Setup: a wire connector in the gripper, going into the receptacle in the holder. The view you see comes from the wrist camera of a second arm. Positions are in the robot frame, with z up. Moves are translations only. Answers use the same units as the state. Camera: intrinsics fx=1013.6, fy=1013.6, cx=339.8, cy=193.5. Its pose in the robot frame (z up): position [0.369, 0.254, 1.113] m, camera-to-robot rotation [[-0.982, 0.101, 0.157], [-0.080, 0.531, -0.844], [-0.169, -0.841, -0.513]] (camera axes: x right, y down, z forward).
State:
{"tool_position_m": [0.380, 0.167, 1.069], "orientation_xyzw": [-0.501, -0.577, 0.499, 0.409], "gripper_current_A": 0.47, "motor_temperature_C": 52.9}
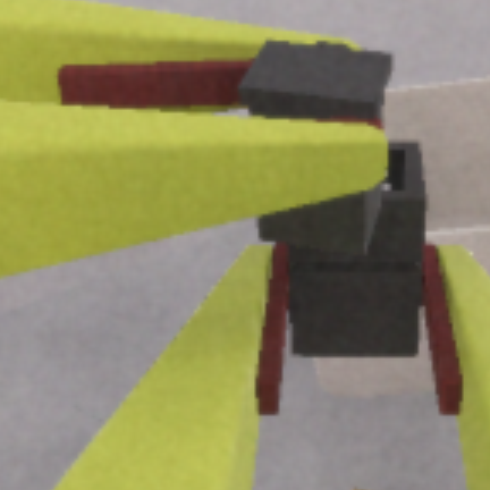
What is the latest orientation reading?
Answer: [-0.501, -0.577, 0.499, 0.409]
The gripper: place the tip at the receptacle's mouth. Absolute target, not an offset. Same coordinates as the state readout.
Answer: [0.377, 0.155, 1.068]
